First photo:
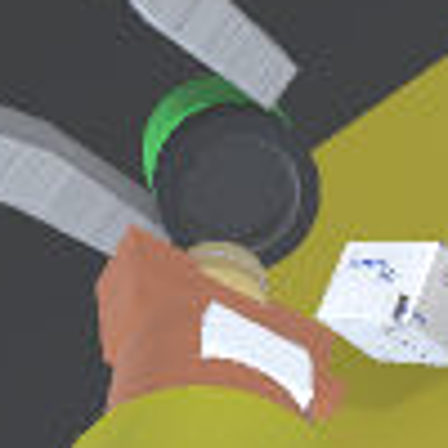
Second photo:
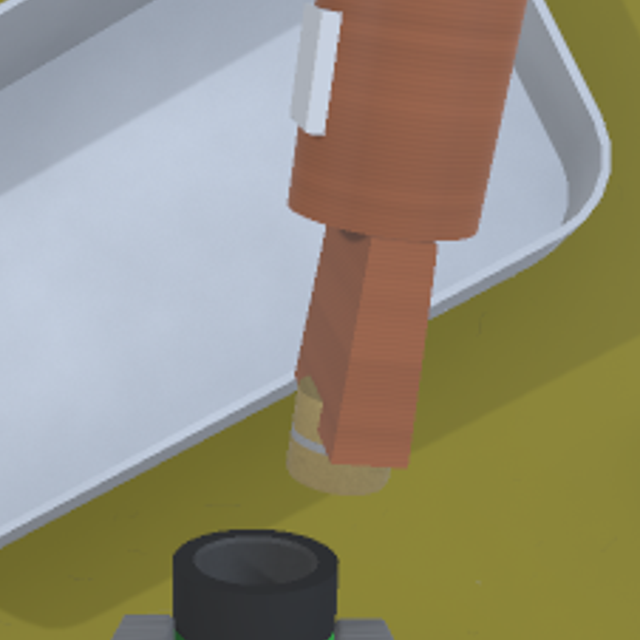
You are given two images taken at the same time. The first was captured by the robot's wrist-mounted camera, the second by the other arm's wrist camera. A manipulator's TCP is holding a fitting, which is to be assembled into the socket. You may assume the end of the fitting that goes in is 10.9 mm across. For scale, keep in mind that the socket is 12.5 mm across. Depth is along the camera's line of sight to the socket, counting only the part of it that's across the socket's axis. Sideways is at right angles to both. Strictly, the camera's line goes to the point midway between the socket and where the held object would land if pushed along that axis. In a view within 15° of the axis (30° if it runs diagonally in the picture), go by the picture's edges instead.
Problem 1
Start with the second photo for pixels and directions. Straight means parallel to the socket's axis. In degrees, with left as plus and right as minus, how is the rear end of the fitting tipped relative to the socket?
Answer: -6°
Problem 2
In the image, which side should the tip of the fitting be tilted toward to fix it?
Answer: Right
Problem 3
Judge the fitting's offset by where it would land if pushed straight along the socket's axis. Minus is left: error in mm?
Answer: 8.3 mm
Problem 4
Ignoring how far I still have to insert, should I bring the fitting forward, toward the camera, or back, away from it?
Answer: I should bring it forward.
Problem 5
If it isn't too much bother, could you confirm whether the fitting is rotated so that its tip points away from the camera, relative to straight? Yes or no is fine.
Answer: Yes
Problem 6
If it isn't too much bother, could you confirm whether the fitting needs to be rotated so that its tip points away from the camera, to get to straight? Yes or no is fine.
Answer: No
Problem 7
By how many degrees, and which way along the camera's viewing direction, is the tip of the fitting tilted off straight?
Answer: 5° away from the camera
